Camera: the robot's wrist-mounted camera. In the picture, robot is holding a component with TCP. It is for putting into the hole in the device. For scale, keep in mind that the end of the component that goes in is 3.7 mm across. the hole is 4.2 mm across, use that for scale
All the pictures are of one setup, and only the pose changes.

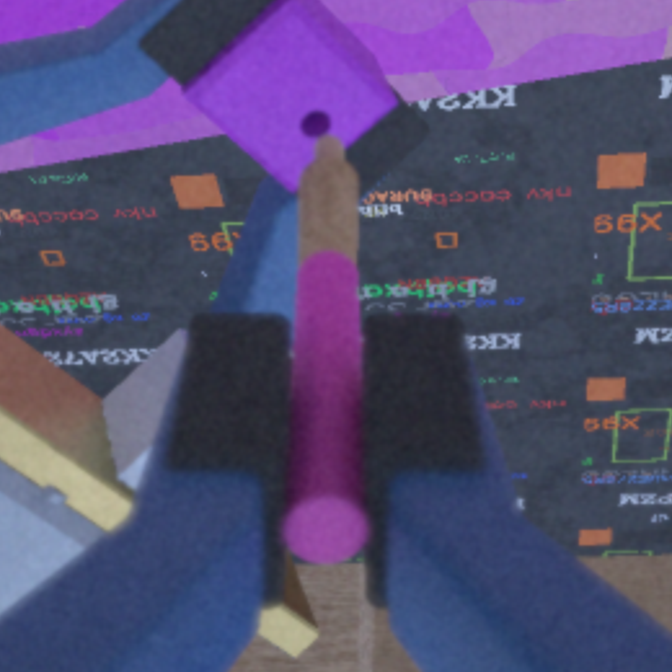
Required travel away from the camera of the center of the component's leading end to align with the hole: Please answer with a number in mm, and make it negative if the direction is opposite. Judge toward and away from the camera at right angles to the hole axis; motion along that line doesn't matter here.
1.2
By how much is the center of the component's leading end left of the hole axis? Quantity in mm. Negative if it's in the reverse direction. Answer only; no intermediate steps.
-0.5
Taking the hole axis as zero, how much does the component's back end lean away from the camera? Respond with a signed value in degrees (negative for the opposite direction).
-8

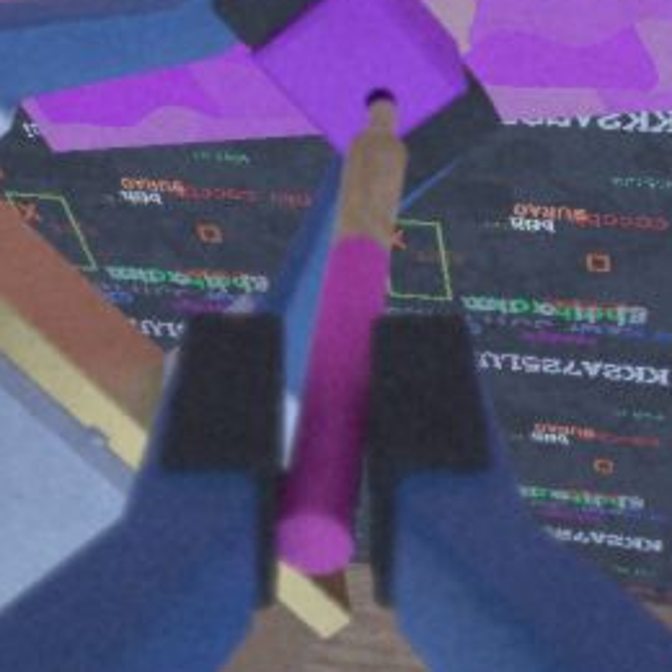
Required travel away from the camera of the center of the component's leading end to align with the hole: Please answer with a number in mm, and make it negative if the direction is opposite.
2.9
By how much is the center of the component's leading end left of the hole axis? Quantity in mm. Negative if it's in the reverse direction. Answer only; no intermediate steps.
-0.2
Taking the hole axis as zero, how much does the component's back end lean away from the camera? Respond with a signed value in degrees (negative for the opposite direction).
0

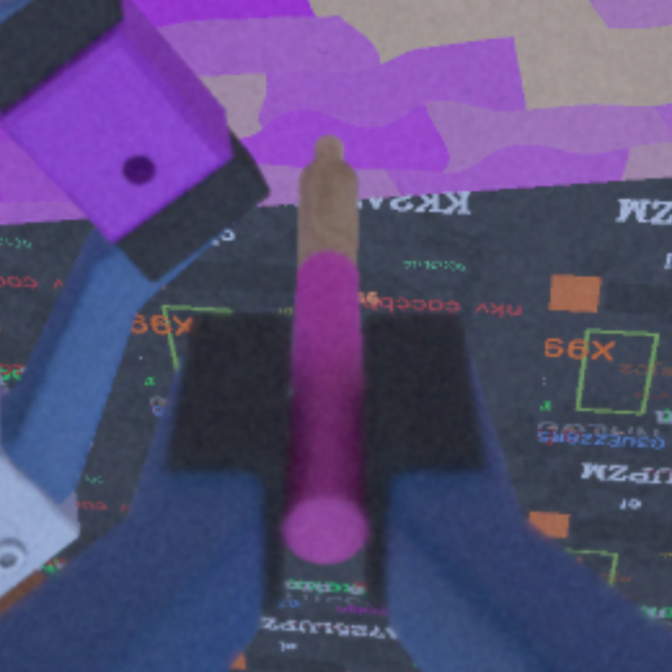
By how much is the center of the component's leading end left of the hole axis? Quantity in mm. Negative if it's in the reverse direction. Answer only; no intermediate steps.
-23.4
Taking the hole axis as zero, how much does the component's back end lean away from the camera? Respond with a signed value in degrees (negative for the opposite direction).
-2

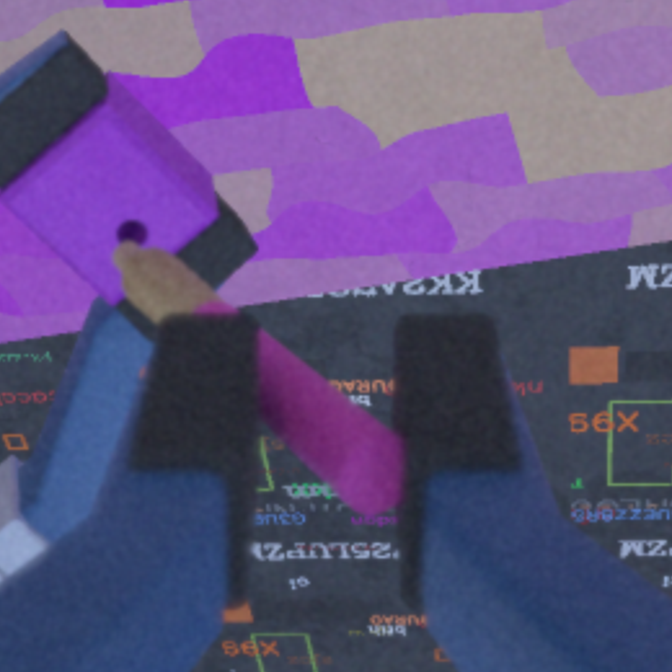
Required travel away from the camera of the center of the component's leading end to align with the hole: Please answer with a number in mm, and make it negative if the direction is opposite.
1.9
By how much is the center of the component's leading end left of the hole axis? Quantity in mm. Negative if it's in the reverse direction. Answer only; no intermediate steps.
0.7
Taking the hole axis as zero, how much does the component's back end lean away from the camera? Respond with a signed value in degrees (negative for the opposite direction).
-10

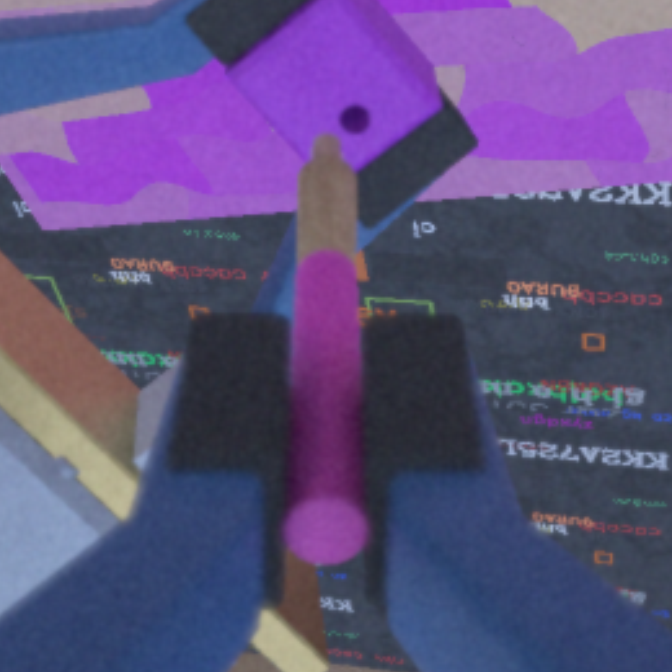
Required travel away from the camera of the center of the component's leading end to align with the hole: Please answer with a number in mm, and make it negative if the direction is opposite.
-0.3
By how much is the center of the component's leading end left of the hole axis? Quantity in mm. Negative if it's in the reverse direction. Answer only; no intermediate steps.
3.6
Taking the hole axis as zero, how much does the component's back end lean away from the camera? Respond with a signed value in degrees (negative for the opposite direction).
0
